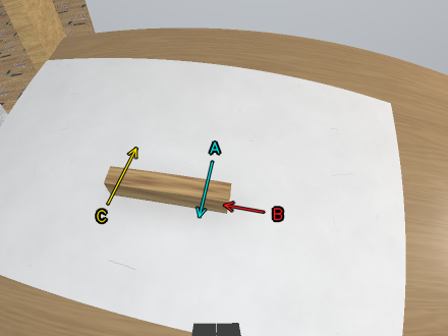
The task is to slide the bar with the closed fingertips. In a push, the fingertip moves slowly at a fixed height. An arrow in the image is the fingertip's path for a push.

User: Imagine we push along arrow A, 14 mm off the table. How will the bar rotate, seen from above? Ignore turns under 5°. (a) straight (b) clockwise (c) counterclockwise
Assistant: b

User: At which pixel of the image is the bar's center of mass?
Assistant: (167, 188)
